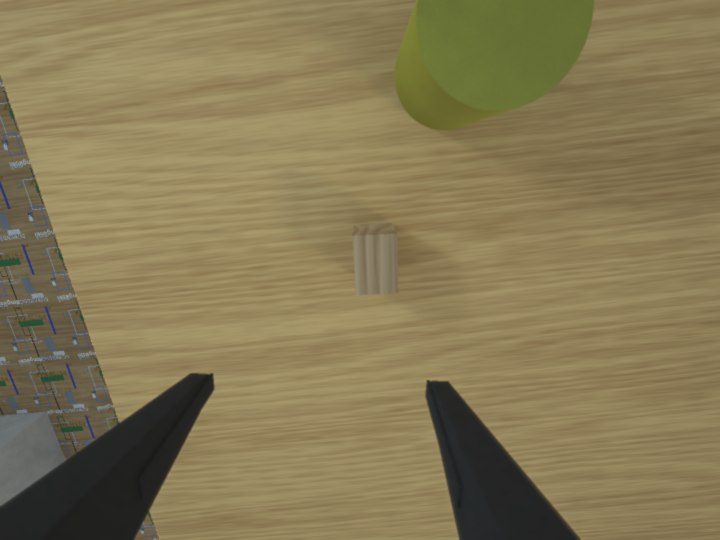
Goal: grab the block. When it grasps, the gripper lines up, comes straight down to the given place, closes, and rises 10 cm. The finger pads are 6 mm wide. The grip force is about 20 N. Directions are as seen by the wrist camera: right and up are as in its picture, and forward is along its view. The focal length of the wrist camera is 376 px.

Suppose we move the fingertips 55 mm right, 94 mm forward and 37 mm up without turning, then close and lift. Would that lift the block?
No

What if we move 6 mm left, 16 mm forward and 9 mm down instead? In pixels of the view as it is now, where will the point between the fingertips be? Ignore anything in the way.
(306, 396)

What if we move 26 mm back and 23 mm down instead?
(308, 520)

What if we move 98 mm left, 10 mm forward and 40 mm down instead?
(21, 498)

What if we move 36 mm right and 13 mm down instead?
(440, 428)

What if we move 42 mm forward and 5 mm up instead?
(331, 340)

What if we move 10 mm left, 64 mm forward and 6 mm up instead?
(312, 329)

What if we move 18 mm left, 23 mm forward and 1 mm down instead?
(276, 368)
